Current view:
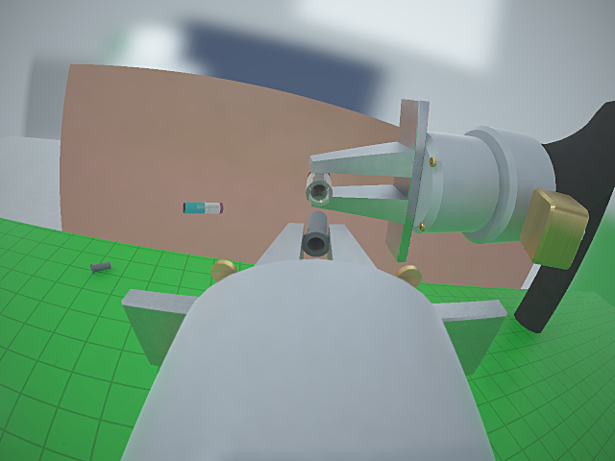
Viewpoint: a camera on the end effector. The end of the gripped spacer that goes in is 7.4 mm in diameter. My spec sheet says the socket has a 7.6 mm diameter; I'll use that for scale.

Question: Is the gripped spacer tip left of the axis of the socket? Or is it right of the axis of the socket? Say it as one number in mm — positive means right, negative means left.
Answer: 0

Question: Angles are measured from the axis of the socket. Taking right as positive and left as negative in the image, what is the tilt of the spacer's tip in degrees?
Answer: 2°

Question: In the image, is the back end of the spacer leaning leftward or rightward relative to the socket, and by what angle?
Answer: Leftward, 2°

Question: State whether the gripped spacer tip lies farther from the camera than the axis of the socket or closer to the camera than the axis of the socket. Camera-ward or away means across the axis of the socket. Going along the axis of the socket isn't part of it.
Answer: farther

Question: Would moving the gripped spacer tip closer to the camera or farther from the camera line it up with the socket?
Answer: closer

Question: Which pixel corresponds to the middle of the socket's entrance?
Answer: [319, 193]

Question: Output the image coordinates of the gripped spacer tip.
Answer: [318, 219]

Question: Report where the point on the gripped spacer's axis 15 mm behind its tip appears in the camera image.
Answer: [316, 236]

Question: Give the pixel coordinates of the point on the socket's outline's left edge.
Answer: [310, 193]

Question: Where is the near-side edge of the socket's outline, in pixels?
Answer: [319, 185]

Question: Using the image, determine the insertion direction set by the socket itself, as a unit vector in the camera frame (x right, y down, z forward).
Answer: [0.03, -0.45, 0.89]

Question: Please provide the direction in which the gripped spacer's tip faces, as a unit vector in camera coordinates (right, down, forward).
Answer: [0.07, -0.45, 0.89]

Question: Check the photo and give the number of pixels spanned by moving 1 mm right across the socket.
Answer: 2.2

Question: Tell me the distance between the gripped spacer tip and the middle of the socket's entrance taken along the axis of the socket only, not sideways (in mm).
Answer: 16

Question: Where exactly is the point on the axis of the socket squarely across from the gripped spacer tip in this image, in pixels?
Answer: [319, 206]

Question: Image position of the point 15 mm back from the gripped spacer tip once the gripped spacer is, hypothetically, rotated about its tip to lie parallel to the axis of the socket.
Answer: [318, 236]

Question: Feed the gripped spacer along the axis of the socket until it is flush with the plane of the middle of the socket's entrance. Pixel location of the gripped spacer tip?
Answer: [318, 204]
